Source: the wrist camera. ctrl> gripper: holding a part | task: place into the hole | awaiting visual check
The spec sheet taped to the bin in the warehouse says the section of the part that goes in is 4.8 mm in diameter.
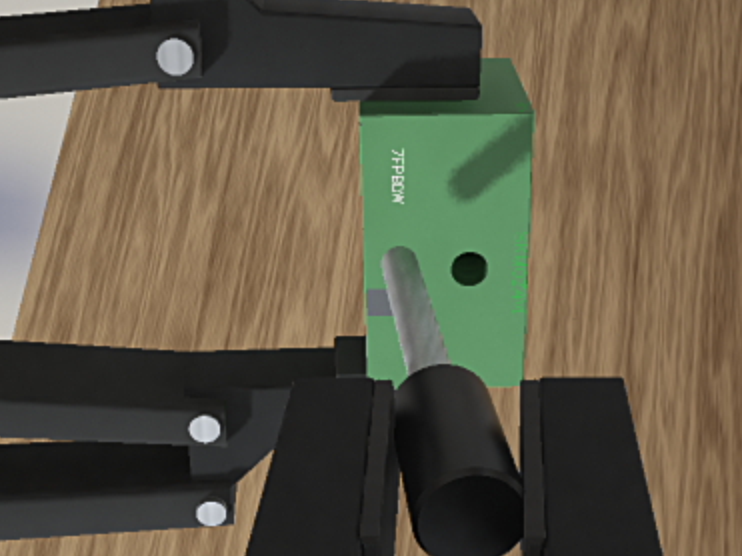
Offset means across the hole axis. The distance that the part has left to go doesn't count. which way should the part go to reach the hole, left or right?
right
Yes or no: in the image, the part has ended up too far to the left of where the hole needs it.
Yes
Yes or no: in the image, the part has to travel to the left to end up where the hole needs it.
No
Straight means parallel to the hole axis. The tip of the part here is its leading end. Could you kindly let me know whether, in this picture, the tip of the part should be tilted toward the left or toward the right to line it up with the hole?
The tip should be tilted toward the right.
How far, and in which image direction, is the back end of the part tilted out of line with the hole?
5° to the right
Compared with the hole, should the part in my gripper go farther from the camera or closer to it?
It should go farther from the camera.
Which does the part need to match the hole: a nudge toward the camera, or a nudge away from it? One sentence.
It needs a nudge away from the camera.
